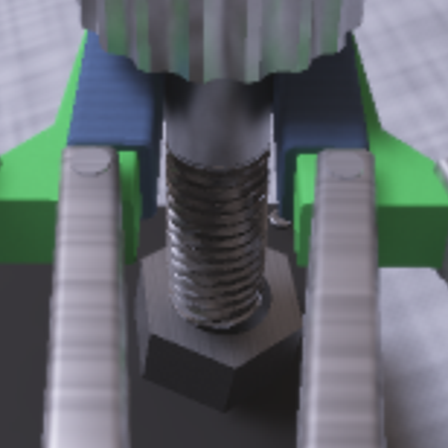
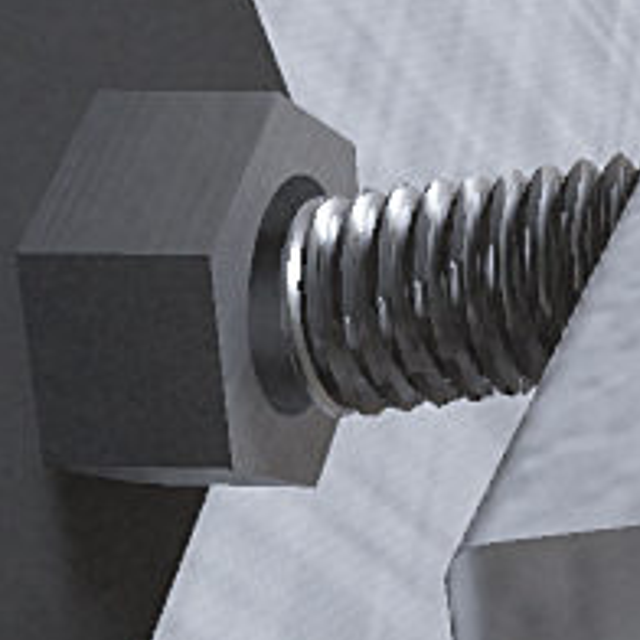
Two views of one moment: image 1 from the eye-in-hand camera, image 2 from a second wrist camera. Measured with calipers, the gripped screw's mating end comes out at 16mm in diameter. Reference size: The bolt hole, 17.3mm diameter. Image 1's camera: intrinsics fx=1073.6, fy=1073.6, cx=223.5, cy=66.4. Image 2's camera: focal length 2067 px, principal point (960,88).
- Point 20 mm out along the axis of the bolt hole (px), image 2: (573,299)
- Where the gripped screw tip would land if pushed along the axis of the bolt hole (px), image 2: (280,306)
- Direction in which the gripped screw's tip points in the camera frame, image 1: [-0.01, 0.80, 0.59]
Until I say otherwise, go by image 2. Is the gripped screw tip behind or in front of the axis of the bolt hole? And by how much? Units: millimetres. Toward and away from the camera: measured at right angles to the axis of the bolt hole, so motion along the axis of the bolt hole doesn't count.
In front, 3.0 mm
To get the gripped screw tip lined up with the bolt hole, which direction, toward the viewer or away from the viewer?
Away
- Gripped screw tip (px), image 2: (325,307)
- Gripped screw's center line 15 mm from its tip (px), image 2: (533,280)
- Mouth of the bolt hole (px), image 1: (221,292)
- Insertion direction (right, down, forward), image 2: [-1.00, -0.01, 0.08]
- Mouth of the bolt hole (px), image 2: (298,294)
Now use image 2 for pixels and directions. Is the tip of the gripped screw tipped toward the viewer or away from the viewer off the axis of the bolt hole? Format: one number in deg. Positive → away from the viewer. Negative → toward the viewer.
2
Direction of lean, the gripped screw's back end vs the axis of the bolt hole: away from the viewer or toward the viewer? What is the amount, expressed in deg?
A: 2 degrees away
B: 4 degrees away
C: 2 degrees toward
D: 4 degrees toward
C
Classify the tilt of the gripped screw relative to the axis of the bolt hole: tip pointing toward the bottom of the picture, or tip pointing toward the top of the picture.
Down
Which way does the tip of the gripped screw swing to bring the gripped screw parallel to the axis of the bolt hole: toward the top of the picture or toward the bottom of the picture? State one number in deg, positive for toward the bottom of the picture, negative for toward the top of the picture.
-8
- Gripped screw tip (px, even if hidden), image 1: (215,293)
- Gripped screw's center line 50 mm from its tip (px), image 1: (219,47)
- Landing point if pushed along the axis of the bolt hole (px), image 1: (213,305)
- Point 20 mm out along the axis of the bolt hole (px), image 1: (239,213)
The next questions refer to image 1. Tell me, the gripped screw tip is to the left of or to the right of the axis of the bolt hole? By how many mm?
Left, 0.9 mm
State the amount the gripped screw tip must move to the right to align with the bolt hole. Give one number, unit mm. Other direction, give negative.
0.9
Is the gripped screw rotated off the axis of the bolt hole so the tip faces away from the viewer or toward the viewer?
Toward
